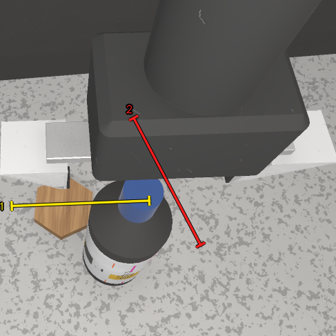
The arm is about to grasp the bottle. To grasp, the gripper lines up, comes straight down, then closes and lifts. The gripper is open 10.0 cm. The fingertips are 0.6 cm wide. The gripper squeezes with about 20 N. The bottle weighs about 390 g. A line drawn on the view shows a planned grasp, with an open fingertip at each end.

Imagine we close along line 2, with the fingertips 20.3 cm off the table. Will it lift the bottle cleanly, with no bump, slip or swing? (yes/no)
no
